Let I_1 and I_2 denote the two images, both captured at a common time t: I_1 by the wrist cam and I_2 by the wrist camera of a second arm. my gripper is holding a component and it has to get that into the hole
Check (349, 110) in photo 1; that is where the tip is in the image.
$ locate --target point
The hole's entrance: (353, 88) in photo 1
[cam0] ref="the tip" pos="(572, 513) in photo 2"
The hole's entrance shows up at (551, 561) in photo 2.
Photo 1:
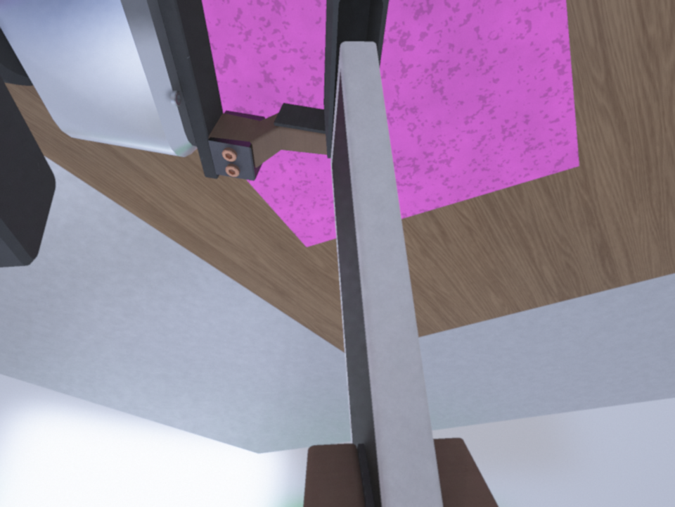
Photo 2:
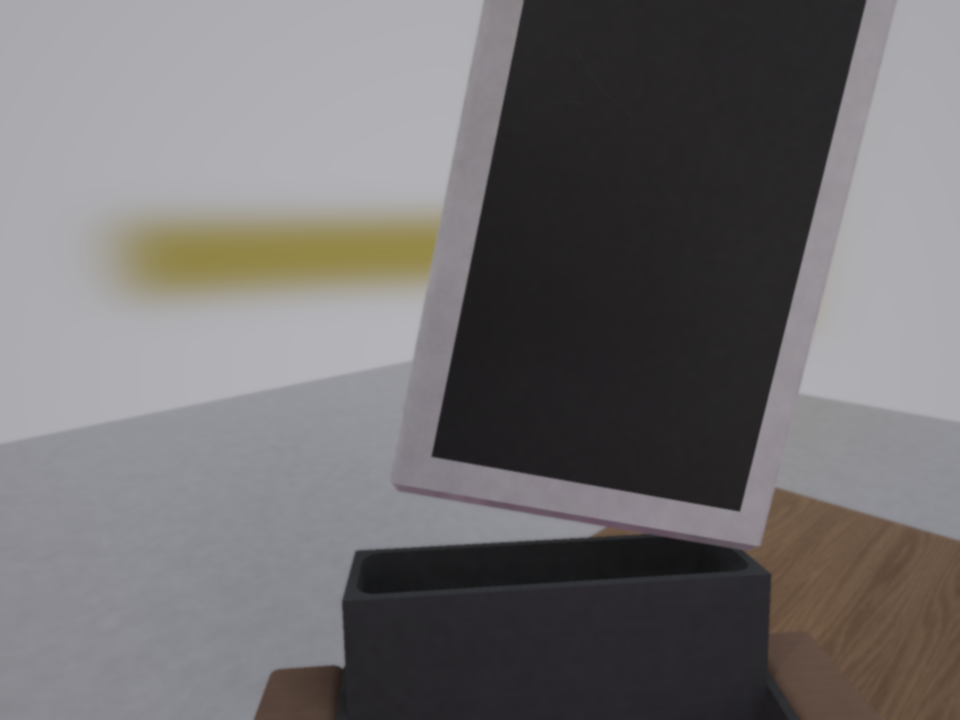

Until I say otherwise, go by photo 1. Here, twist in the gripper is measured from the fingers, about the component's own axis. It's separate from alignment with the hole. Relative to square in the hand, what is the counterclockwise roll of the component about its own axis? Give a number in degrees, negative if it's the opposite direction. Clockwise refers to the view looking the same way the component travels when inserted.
0

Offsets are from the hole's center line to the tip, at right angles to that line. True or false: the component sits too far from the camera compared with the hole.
True

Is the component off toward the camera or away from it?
away

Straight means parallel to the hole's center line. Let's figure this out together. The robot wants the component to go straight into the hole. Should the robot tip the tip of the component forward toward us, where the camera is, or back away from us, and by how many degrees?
Back away from us, 13 degrees.
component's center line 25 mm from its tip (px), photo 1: (356, 186)
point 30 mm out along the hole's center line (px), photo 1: (363, 158)
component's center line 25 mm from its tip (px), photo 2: (616, 317)
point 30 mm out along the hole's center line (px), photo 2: (550, 329)
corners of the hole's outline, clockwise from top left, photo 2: (363, 553), (714, 533), (756, 569), (353, 595)
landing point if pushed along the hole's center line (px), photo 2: (572, 566)
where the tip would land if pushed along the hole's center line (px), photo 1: (347, 95)

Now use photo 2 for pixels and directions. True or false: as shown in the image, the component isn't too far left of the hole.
True
